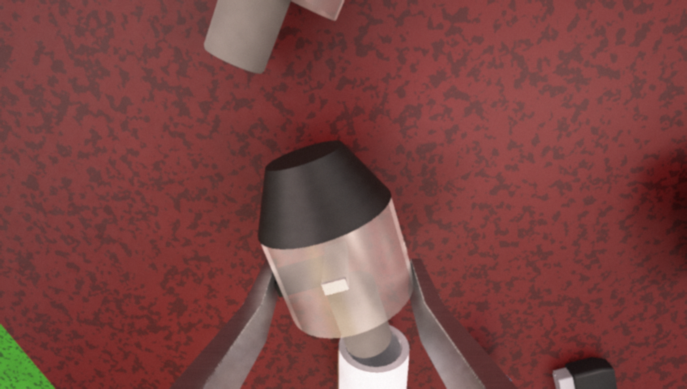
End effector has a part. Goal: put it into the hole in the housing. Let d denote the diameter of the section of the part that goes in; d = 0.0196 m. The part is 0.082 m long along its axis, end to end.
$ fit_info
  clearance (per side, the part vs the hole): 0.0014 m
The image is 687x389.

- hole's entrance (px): (373, 345)
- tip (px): (369, 340)
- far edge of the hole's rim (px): (374, 326)
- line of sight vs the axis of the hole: 47°
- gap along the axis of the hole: 0.0029 m
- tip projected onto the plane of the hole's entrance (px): (369, 346)
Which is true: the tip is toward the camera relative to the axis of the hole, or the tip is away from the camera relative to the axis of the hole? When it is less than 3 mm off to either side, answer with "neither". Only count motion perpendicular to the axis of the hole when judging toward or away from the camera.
neither
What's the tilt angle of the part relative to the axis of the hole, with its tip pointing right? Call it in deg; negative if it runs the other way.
17
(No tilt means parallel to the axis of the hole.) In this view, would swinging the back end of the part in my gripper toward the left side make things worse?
Yes
